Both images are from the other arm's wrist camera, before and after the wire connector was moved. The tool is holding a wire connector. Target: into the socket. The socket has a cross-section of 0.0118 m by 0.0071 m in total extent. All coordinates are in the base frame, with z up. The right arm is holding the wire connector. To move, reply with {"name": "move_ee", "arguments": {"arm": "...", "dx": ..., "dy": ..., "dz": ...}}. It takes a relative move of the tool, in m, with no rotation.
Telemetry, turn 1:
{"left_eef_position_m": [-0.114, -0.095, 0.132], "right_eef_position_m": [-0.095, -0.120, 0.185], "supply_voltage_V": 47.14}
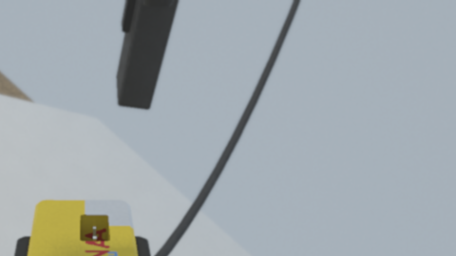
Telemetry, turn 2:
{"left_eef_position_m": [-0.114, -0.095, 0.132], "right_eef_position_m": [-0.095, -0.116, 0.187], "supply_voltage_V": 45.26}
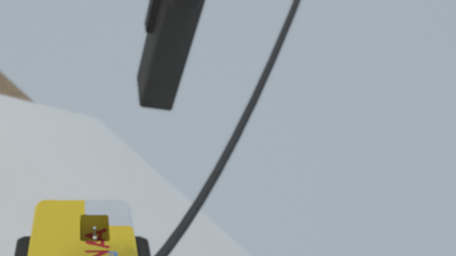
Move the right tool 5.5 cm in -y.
{"name": "move_ee", "arguments": {"arm": "right", "dx": 0.000, "dy": -0.055, "dz": 0.000}}

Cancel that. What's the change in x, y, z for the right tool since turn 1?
[0.000, 0.004, 0.002]
